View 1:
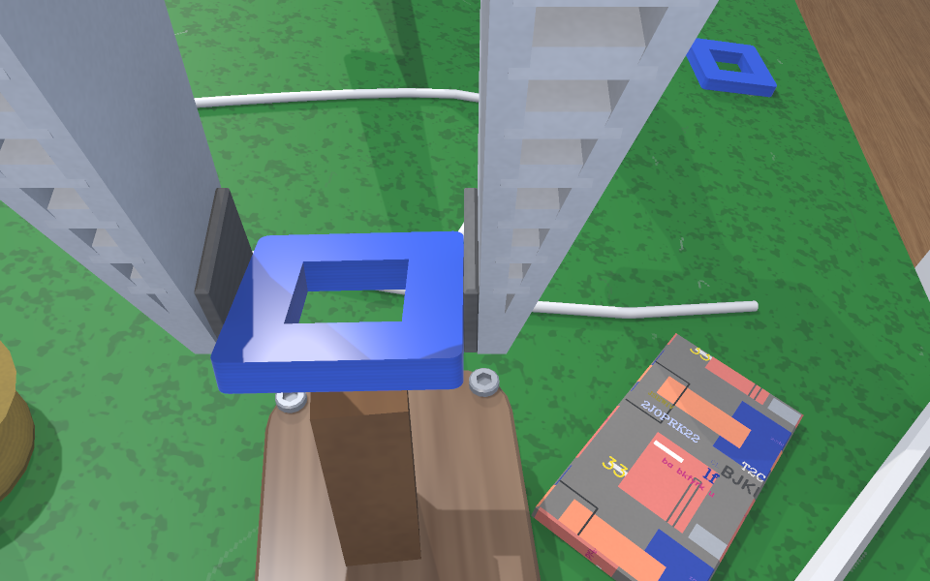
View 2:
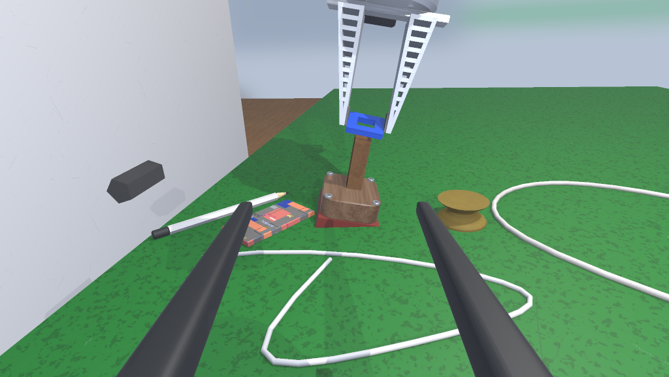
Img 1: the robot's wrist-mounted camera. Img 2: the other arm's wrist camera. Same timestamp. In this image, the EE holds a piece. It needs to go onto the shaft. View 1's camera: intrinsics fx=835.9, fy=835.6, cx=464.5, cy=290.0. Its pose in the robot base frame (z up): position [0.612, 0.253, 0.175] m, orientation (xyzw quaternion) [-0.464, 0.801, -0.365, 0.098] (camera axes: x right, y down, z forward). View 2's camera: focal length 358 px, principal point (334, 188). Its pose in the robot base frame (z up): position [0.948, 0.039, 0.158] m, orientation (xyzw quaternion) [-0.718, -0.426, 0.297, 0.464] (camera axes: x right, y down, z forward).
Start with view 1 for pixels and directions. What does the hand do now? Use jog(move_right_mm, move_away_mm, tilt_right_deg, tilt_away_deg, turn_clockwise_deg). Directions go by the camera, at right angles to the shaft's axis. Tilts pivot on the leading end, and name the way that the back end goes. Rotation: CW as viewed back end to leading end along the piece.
jog(-0.5, -3.2, -1, -14, -6)
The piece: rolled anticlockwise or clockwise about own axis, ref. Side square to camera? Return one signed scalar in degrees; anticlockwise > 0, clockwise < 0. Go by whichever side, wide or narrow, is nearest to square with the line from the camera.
-11
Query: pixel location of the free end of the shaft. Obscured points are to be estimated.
(358, 376)
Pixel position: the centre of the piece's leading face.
(353, 320)
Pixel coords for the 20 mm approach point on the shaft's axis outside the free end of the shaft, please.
(344, 287)
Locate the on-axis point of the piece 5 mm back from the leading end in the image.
(349, 292)
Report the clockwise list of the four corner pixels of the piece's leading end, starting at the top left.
(265, 264), (464, 260), (463, 390), (215, 395)
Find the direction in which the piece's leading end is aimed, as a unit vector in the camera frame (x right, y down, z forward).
[0.03, 0.83, 0.55]
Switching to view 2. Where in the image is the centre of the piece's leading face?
(365, 127)
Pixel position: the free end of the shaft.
(363, 136)
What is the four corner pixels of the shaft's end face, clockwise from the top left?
(355, 133), (370, 136), (371, 140), (355, 137)
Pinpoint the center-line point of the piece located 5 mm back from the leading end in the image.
(366, 122)
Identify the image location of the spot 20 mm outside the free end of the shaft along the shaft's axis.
(367, 115)
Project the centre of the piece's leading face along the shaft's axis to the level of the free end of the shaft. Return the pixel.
(363, 137)
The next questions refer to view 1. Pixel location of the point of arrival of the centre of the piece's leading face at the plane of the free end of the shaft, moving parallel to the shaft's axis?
(359, 359)
